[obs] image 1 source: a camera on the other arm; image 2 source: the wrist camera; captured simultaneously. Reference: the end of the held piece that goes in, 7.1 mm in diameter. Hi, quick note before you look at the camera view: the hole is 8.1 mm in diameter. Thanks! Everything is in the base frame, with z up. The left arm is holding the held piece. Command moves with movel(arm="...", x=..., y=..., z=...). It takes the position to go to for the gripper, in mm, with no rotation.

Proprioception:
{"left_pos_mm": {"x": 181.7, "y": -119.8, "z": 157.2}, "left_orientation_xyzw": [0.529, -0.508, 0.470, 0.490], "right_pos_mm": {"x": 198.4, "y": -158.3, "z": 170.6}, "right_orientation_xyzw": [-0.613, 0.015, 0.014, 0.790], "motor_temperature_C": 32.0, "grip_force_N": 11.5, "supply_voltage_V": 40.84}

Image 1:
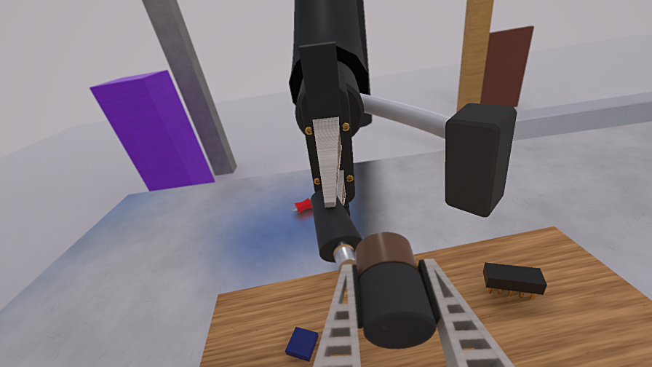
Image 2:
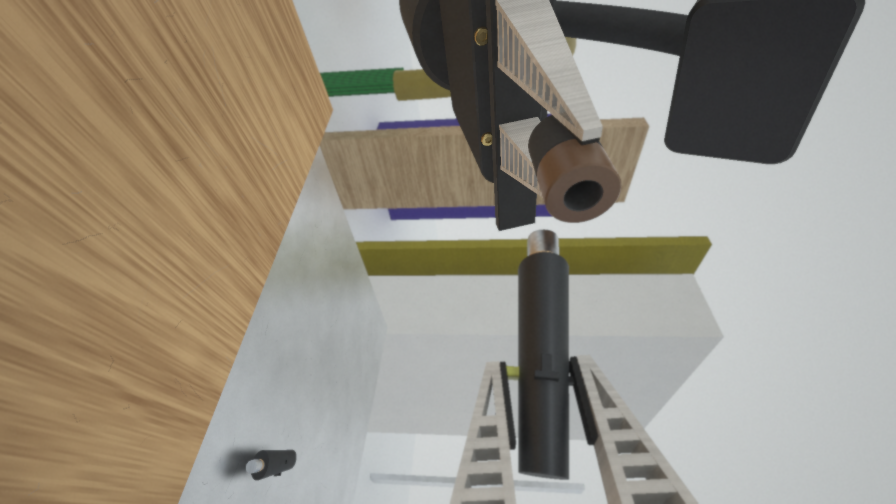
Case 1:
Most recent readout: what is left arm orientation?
[0.529, -0.508, 0.470, 0.490]
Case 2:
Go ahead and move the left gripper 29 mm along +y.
movel(arm="left", x=181.7, y=-90.8, z=157.2)
